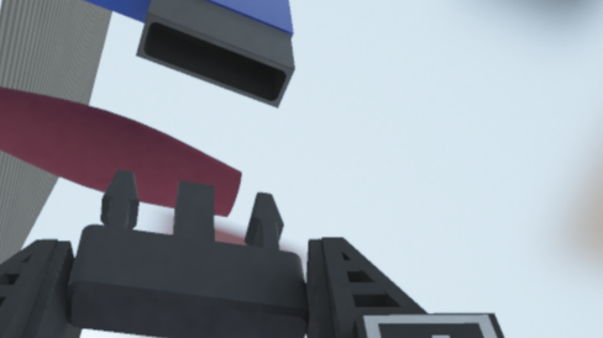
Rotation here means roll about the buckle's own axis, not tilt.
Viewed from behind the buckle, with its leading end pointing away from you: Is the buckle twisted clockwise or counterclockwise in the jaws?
clockwise

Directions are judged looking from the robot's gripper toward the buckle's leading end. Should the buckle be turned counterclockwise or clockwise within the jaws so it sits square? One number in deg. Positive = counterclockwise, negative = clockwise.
+12.7
